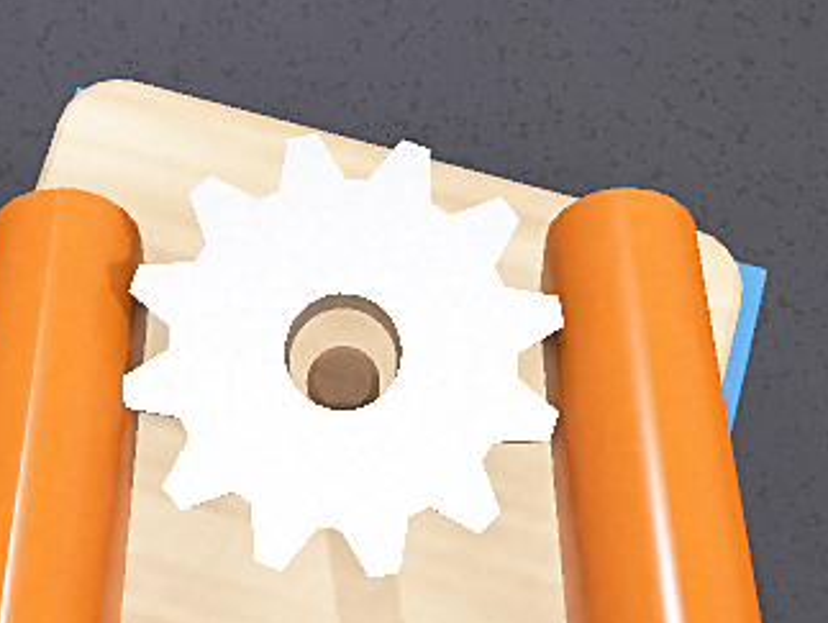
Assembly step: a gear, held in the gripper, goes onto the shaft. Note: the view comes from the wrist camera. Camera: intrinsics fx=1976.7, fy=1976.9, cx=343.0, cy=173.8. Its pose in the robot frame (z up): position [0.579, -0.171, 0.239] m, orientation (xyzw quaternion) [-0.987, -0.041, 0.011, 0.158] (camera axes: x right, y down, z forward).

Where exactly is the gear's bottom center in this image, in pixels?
(343, 362)
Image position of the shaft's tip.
(343, 380)
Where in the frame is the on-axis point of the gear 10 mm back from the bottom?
(342, 354)
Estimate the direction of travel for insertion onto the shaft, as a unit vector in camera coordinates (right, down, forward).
[0.01, 0.31, 0.95]
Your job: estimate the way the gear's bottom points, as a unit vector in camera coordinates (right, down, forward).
[0.00, 0.15, 0.99]
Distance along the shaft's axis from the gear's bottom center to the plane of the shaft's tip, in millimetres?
Hard to tell from nearly end-on: roughly 0 to 15 mm. A side view would settle it.
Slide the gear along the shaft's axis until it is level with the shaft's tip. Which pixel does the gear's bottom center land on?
(344, 390)
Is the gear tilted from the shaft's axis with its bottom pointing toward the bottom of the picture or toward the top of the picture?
Up
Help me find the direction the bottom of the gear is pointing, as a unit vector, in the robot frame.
[-0.02, 0.17, -0.99]
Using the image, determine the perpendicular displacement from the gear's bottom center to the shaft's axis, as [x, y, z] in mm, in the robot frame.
[-0.1, 0.8, 0.0]
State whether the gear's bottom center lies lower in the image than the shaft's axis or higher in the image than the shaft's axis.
Lower
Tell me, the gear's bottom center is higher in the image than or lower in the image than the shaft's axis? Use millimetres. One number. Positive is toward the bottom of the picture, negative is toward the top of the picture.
0.8
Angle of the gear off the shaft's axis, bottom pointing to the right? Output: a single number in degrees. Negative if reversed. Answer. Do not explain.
0
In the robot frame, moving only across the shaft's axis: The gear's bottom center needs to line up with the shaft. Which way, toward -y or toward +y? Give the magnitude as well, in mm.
+y, 0.8 mm
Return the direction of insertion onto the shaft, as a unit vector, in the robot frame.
[0.00, 0.00, -1.00]
